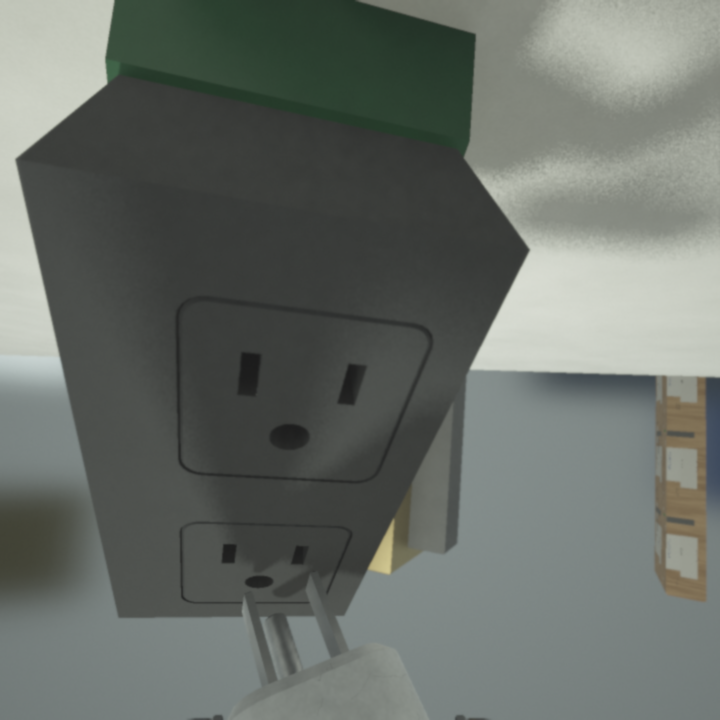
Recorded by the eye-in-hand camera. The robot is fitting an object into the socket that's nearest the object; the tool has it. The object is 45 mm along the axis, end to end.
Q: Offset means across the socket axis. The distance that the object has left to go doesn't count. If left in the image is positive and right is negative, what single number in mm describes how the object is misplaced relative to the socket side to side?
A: -3 mm
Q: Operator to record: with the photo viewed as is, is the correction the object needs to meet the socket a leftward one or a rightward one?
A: Leftward
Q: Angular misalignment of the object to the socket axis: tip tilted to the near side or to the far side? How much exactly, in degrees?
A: far side, 4.0 deg
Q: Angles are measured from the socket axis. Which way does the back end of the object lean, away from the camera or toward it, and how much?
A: Toward the camera, 4.0 degrees.
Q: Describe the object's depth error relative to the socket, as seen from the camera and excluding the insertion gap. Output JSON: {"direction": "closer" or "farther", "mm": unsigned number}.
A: {"direction": "farther", "mm": 9}
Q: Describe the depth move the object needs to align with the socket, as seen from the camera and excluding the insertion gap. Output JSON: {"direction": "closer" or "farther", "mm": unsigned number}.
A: {"direction": "closer", "mm": 9}
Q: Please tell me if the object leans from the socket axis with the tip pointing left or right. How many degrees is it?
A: left, 18.9 deg
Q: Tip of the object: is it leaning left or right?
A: Left.
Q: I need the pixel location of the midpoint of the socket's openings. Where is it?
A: (262, 568)
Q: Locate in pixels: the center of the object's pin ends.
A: (276, 603)
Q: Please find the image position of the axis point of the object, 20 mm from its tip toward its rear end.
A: (312, 715)
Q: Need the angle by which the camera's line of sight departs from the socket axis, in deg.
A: 64.6 deg
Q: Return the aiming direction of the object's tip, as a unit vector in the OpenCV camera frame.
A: [-0.42, -0.59, 0.69]
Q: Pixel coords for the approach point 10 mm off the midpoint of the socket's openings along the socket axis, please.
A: (259, 624)
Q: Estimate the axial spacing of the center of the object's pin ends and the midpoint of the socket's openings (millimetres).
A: 3 mm
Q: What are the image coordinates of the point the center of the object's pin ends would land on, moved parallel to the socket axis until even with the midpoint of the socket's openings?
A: (277, 587)
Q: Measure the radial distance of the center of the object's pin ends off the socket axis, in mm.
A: 9 mm
